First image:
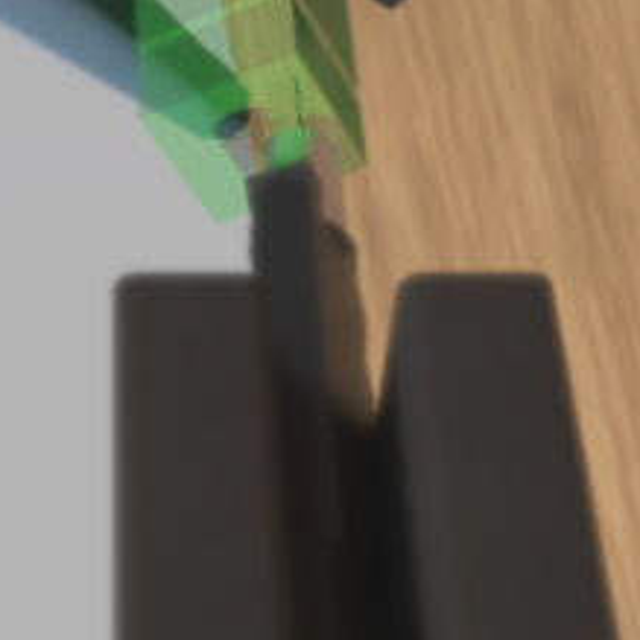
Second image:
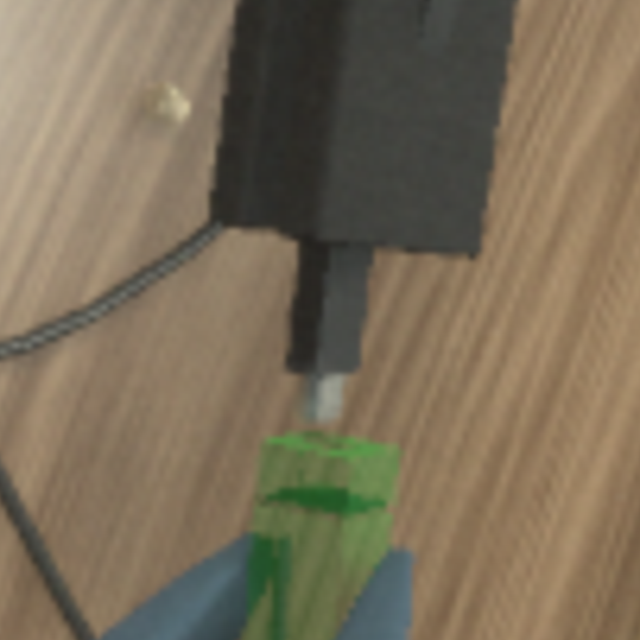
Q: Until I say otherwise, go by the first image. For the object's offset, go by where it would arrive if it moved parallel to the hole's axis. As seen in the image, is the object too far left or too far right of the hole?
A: Too far right

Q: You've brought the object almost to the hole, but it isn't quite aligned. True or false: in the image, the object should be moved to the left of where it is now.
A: True
